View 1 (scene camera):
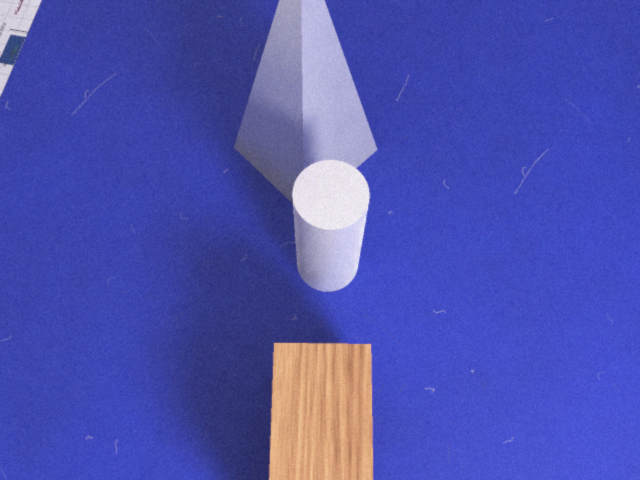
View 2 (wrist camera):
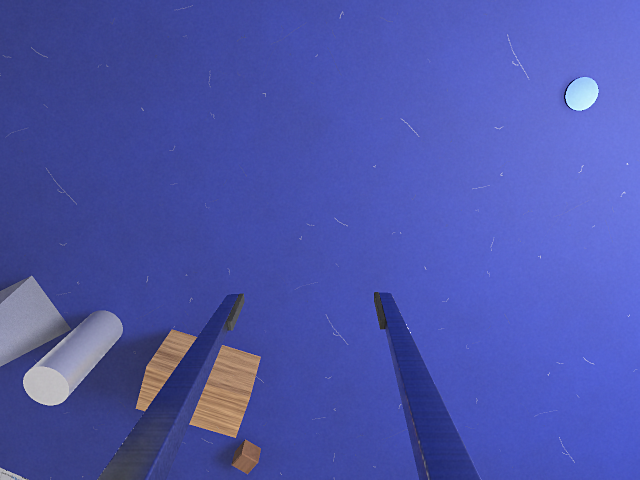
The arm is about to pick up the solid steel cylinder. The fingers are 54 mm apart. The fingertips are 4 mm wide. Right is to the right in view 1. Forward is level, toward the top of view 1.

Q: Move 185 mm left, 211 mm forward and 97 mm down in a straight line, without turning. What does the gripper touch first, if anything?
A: The steel pyramid
